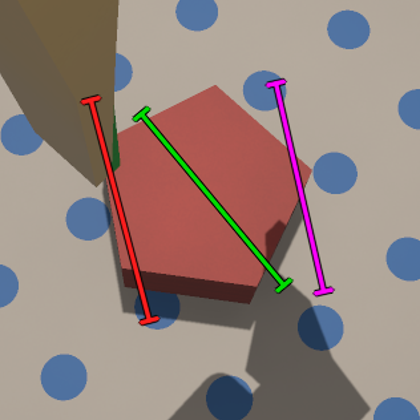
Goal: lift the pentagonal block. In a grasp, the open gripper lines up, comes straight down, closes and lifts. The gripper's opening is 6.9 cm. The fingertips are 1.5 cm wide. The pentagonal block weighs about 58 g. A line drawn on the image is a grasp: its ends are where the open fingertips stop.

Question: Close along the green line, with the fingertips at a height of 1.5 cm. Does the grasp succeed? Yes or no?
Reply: Yes
